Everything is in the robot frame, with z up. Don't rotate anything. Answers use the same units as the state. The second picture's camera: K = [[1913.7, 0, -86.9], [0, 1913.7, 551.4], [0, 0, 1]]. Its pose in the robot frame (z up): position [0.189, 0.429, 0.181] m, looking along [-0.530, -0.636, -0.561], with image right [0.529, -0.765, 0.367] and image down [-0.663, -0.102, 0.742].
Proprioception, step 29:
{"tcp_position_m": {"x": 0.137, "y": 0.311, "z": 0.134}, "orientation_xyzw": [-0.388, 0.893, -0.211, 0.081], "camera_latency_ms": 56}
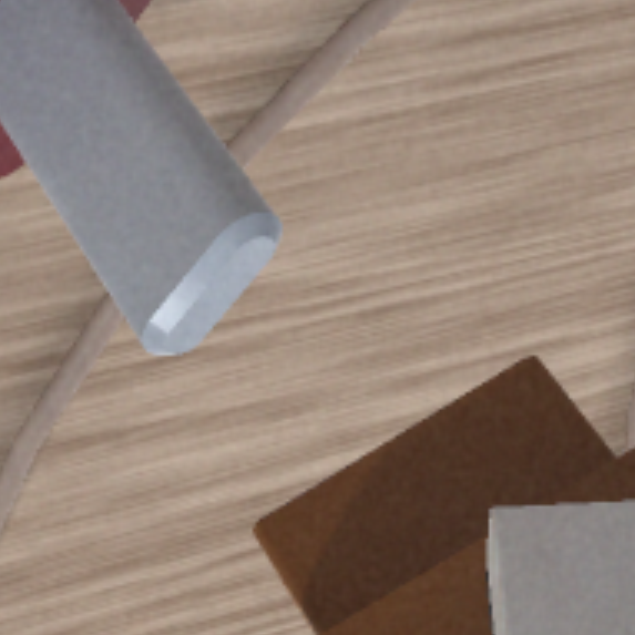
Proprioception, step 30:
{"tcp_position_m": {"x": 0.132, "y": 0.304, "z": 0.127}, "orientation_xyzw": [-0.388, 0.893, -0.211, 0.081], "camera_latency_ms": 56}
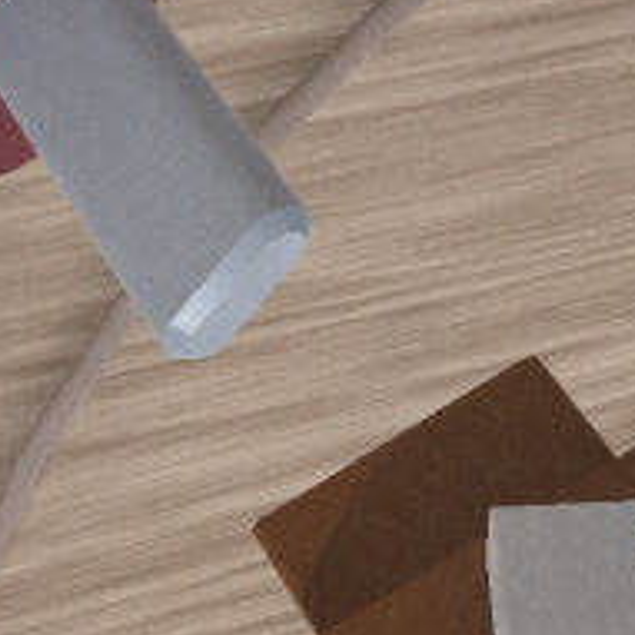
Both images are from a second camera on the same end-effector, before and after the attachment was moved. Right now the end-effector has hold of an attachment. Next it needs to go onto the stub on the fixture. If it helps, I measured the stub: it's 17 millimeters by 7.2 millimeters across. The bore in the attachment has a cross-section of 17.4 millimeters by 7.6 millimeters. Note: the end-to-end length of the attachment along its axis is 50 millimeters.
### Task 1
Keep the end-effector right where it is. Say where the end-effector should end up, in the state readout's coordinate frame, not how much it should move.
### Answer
{"x": 0.132, "y": 0.304, "z": 0.127}
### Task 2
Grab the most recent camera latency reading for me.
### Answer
56 ms
